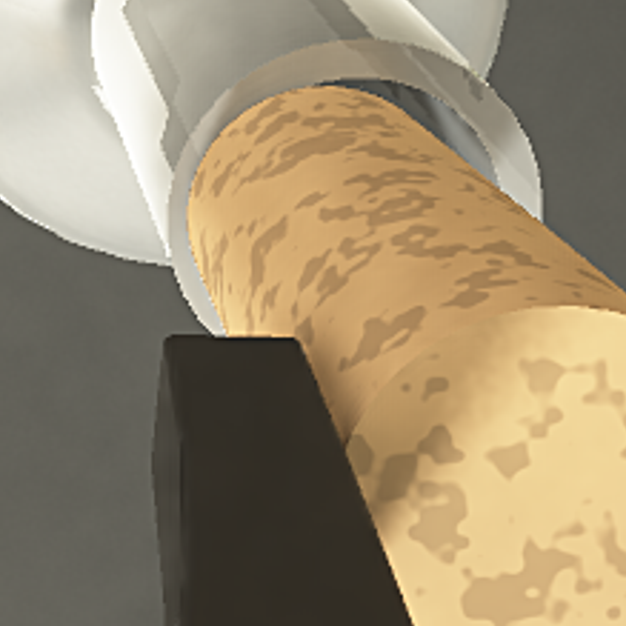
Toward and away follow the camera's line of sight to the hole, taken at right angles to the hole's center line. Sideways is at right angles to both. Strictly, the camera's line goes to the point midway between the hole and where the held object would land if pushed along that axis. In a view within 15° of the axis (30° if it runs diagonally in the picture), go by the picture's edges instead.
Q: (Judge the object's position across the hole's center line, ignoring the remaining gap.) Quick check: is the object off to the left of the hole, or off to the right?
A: It's off to the left.
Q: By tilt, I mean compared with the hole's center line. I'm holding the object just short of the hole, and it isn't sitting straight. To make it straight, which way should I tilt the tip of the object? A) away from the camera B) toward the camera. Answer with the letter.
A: B
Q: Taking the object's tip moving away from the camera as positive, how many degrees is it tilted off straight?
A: 2°
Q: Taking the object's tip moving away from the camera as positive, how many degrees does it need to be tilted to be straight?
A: -2°
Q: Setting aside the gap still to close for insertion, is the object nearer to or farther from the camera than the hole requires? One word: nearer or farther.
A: nearer
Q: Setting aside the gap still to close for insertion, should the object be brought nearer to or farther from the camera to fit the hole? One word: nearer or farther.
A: farther
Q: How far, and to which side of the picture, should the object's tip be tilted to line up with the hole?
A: 3° to the right
